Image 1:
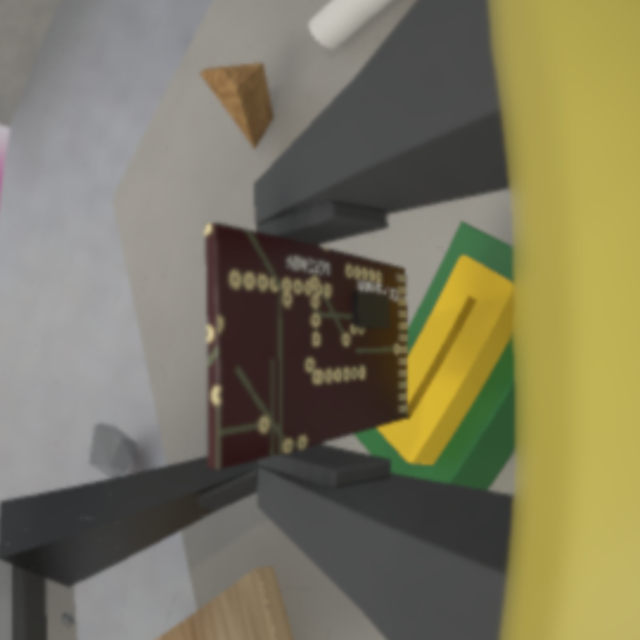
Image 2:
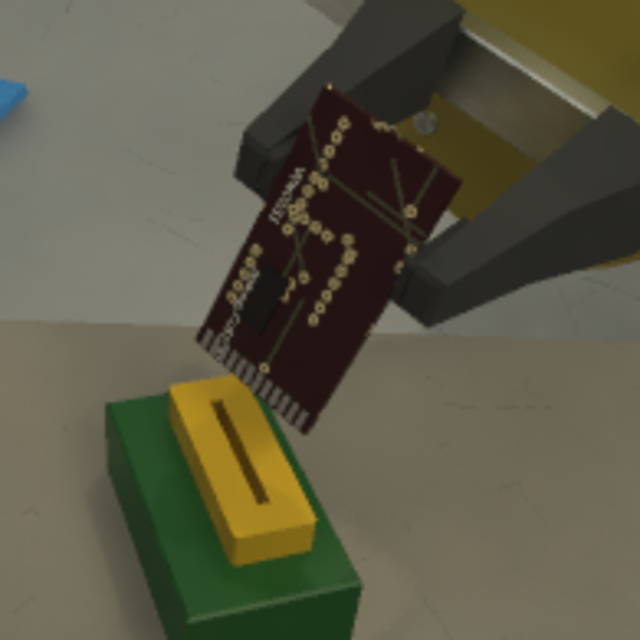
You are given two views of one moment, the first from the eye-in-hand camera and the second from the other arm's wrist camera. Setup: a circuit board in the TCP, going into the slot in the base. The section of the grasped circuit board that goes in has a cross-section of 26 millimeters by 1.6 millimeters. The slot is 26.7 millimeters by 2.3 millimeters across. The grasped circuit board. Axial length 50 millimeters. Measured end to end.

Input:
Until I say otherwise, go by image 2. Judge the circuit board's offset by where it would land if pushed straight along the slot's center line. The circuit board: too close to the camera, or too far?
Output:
Too far
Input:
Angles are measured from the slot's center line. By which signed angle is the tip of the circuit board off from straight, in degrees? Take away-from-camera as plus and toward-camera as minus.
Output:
-7°
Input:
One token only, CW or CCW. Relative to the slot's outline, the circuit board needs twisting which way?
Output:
CW
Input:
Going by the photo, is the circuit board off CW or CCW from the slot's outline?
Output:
It's off 32° CCW.
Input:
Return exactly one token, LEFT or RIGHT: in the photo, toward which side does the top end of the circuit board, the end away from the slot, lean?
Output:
RIGHT
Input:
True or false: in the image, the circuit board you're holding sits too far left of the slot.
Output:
False
